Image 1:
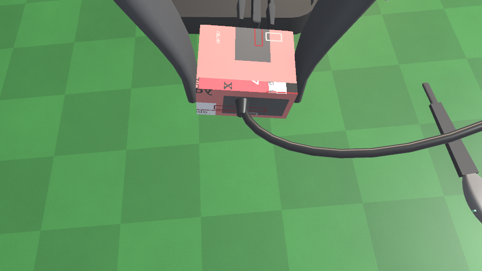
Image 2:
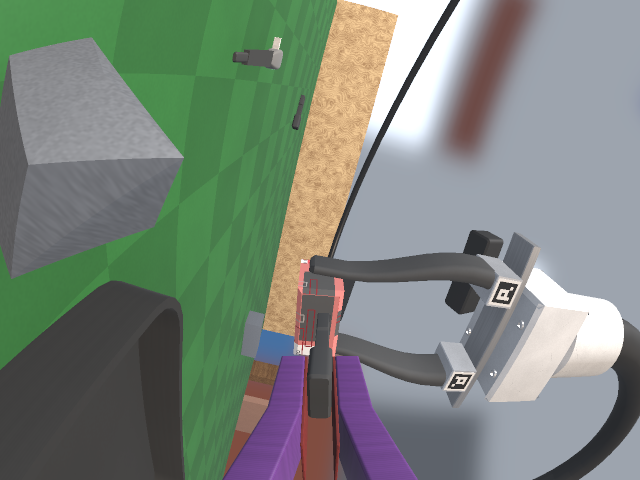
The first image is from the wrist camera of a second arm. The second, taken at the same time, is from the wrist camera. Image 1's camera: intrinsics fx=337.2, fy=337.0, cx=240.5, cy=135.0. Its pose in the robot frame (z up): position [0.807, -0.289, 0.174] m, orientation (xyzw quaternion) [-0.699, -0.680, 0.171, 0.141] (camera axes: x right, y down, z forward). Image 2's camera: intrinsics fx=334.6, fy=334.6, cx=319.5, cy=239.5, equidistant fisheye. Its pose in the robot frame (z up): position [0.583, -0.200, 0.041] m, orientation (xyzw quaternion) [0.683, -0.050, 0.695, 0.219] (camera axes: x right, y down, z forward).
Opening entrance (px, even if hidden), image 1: (242, 37)
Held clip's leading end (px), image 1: (255, 25)
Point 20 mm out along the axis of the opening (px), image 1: (242, 2)
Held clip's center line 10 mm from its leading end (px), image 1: (255, 9)
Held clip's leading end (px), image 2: (323, 328)
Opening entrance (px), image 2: (322, 329)
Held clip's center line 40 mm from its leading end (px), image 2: (319, 393)
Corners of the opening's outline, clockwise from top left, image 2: (317, 313), (330, 313), (326, 345), (314, 344)
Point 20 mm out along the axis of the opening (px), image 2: (322, 358)
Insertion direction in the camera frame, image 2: [0.00, -0.36, 0.93]
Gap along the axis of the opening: 6.9 mm
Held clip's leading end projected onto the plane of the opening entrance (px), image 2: (323, 319)
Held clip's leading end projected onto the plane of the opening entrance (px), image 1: (255, 38)
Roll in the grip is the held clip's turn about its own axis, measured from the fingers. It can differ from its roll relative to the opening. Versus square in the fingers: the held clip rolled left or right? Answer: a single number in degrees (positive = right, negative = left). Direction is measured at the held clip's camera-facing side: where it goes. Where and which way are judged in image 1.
0
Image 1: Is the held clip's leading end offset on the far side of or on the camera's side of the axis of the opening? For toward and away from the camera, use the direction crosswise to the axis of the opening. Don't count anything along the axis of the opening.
Far side
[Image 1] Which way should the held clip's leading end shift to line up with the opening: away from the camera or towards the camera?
Towards
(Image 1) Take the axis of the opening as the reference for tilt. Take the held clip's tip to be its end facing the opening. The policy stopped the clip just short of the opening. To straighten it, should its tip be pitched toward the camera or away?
Its tip should be pitched away from the camera.
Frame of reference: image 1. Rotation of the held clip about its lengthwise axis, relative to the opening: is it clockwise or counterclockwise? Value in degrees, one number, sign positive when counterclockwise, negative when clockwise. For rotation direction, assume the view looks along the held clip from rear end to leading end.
5
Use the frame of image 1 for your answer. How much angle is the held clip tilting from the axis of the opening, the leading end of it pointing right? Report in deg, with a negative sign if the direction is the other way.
-2
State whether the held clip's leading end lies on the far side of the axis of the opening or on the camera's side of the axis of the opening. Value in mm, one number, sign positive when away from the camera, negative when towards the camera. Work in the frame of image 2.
-5.9
